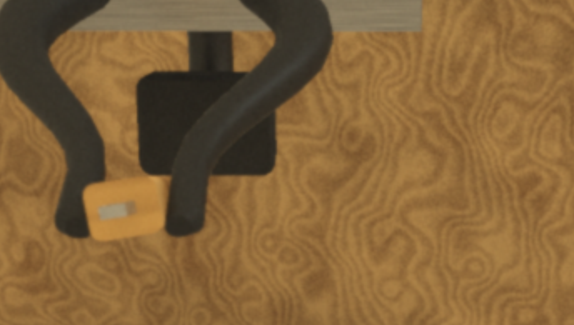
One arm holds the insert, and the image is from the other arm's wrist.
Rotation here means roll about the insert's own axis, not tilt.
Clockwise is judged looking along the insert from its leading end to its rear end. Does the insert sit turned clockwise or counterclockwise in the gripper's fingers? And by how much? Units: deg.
counterclockwise, 8°
